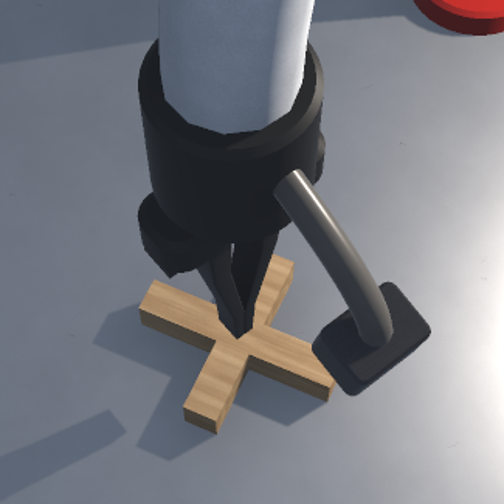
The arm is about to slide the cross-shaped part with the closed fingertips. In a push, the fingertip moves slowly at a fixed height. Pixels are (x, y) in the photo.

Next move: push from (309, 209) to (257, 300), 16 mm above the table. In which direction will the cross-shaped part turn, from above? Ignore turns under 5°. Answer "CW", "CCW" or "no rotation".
no rotation
